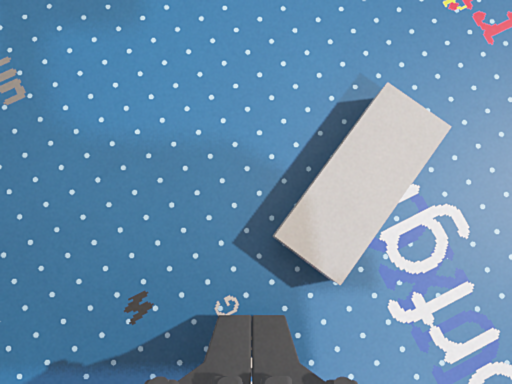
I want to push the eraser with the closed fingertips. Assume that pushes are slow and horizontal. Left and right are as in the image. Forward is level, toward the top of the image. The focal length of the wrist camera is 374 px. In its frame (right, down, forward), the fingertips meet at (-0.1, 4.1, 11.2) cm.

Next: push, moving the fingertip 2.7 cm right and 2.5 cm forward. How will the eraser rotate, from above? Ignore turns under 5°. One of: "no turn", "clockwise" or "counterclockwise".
counterclockwise
